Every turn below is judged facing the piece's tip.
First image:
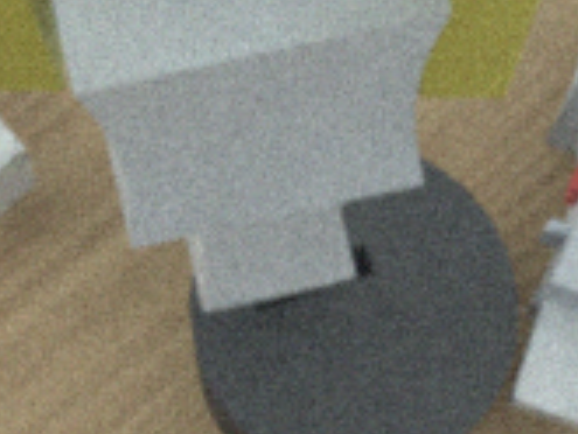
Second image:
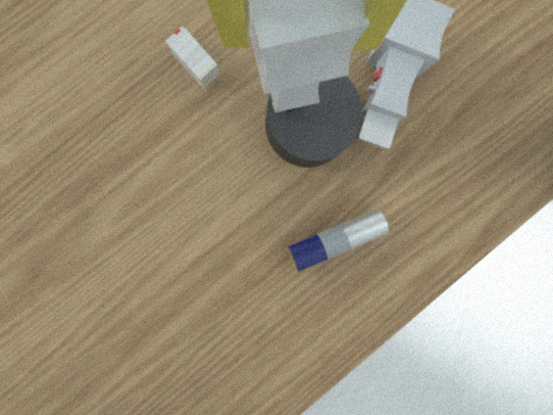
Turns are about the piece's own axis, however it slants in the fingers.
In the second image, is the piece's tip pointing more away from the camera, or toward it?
away

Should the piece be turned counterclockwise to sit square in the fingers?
yes
